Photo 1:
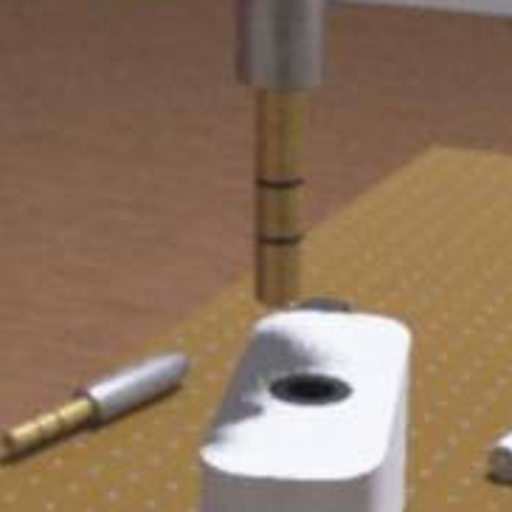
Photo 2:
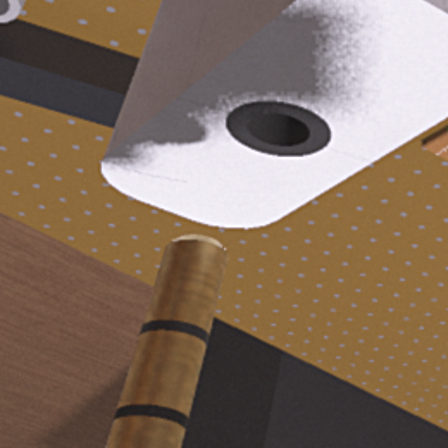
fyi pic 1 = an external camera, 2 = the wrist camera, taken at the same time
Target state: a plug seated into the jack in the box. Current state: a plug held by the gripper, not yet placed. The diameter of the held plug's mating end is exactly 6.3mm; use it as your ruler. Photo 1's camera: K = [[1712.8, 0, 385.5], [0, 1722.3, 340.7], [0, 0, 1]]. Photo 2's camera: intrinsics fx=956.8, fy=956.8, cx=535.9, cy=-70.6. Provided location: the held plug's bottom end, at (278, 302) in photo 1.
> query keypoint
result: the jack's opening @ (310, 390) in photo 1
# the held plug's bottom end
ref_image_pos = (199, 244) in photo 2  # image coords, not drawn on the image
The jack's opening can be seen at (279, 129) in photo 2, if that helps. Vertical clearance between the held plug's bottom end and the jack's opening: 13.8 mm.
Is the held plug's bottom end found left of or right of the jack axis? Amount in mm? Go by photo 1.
4.5 mm left
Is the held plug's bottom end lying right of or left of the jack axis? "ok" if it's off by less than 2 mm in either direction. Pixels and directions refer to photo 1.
Left
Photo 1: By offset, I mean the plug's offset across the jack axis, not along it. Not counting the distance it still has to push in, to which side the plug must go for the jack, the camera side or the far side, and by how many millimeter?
To the far side, 3.1 mm.
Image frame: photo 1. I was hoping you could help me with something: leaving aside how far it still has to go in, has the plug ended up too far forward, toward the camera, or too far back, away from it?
forward
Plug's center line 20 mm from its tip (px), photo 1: (279, 155)
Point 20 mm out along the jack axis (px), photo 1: (312, 251)
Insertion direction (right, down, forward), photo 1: [-0.03, 0.93, 0.37]
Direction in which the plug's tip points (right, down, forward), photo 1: [-0.03, 0.93, 0.37]
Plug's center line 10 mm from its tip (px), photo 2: (172, 342)
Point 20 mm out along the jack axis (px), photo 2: (238, 305)
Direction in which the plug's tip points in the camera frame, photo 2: [0.02, -0.73, 0.69]
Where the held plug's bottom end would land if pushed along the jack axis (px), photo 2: (231, 128)
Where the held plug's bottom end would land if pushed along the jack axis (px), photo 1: (278, 398)
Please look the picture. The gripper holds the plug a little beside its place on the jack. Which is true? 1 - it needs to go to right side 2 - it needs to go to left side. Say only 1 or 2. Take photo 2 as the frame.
1
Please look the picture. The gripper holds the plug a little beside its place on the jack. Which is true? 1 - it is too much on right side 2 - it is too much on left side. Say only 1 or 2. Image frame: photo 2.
2
